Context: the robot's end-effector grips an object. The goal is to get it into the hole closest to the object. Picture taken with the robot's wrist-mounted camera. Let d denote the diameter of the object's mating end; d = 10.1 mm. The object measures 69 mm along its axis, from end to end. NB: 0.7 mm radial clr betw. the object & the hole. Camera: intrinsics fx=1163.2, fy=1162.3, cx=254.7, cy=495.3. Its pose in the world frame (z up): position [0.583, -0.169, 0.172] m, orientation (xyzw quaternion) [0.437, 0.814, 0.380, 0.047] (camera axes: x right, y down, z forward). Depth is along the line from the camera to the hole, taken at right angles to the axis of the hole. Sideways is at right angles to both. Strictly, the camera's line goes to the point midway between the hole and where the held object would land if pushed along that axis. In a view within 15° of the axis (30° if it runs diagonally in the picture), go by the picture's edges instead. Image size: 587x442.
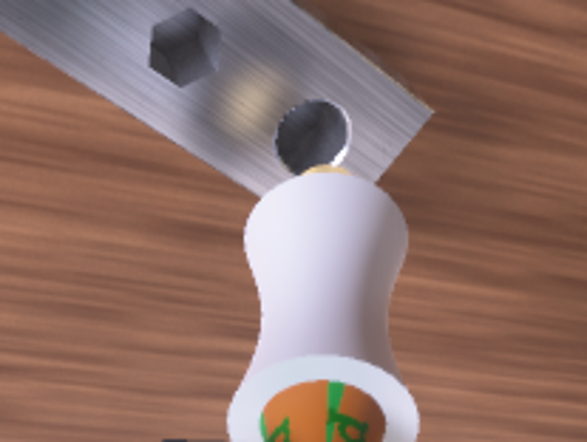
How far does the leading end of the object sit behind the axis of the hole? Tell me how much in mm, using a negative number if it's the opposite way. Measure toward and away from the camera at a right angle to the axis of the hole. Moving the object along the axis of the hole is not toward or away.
1.5
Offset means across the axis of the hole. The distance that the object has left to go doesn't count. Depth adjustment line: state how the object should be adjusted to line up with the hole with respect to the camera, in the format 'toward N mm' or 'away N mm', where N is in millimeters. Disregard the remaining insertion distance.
toward 1.5 mm
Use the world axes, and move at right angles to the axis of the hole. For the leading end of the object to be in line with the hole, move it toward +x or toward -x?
-x
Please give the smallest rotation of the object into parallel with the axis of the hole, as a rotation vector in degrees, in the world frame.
[-10, -16, 0]
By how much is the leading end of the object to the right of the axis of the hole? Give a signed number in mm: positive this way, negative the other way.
-2.6
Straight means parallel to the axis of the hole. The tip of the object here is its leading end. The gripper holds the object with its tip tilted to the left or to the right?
The tip is tilted to the right.
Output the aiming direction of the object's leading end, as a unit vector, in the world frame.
[-0.27, 0.17, -0.95]
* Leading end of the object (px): [326, 193]
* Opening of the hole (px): [312, 138]
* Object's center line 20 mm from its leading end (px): [325, 279]
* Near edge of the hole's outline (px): [294, 110]
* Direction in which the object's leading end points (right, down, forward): [0.05, -0.76, 0.65]
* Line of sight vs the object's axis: 34.5°
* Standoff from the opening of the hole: 12.0 mm
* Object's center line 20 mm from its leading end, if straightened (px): [371, 264]
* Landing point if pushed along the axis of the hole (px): [303, 155]
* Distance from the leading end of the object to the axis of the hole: 3.0 mm
